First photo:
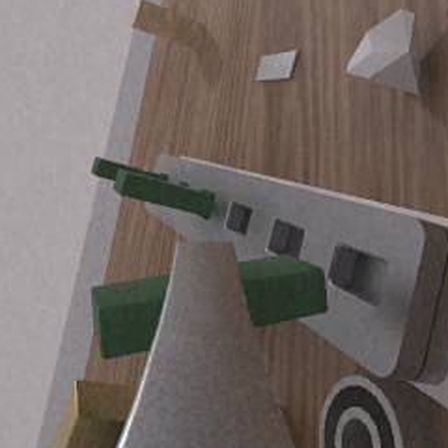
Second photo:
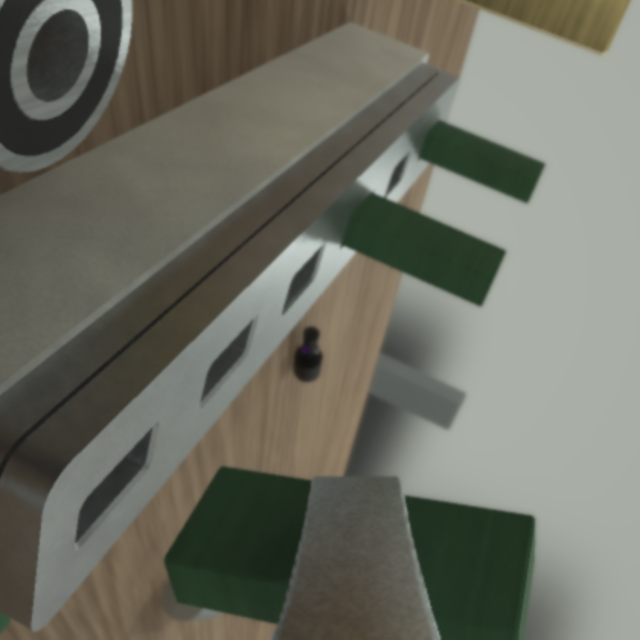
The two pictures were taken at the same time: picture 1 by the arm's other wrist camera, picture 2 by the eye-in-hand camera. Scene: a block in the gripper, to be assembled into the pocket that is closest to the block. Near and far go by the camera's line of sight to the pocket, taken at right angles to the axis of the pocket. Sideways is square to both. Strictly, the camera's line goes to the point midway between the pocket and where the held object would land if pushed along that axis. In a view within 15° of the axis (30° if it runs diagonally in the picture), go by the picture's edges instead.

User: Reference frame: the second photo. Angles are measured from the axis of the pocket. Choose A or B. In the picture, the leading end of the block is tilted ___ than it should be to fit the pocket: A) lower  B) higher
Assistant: A
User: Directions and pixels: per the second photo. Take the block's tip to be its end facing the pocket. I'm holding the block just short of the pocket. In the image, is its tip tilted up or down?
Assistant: Down
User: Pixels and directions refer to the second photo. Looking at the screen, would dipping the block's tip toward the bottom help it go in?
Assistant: No
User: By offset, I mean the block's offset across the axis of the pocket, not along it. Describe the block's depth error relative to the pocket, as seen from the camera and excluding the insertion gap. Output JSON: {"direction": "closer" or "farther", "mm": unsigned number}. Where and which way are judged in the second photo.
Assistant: {"direction": "closer", "mm": 5.0}
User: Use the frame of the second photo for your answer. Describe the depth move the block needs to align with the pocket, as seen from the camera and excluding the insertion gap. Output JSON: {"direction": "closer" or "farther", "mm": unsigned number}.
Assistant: {"direction": "farther", "mm": 5.0}
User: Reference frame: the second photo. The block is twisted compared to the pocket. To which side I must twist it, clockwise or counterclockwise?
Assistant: Clockwise
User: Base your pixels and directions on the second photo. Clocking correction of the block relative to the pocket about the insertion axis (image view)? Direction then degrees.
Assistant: CW 4 deg
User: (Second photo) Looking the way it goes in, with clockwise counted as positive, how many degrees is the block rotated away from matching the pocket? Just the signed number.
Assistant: -4
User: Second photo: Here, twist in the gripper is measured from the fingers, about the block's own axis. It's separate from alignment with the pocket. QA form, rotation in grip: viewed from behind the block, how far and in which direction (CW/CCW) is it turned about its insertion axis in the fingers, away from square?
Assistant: 18° CCW
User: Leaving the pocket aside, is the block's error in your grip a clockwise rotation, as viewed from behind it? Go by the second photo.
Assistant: No
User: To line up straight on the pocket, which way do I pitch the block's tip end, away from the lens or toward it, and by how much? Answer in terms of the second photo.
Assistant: Toward the lens, 16°
